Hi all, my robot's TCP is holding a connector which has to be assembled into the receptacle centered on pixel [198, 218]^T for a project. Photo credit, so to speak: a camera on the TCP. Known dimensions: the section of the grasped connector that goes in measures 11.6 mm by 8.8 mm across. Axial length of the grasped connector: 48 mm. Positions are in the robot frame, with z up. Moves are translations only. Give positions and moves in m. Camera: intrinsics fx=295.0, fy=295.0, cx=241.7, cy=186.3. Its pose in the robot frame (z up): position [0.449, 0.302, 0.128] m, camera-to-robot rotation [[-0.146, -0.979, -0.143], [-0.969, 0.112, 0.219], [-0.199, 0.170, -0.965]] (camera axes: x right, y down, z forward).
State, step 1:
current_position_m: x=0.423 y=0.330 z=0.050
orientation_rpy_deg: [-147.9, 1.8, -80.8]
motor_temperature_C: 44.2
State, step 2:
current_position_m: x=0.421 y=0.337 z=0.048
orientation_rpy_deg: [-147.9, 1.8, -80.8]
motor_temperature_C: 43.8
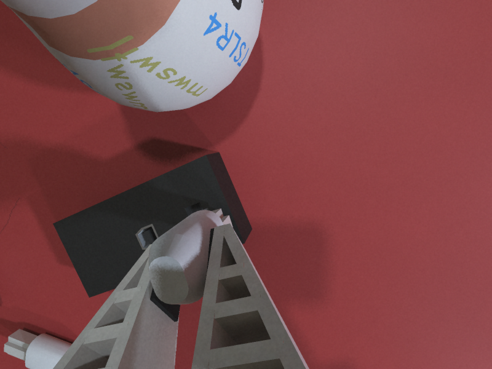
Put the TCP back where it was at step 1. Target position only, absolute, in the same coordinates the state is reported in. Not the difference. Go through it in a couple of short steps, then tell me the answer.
Now at x=0.421 y=0.337 z=0.048
Move by x=0.002 y=-0.007 z=0.002
x: 0.421 + 0.002 = 0.423
y: 0.337 - 0.007 = 0.330
z: 0.048 + 0.002 = 0.050
Answer: x=0.423 y=0.330 z=0.050
